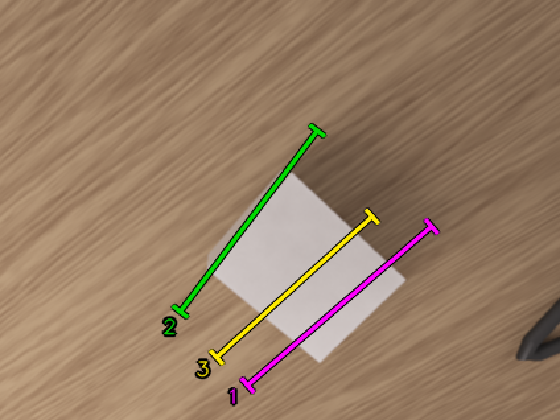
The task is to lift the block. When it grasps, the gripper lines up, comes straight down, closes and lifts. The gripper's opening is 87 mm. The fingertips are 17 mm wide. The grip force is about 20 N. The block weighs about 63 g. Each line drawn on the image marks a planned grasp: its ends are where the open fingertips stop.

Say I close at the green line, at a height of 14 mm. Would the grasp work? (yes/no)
yes
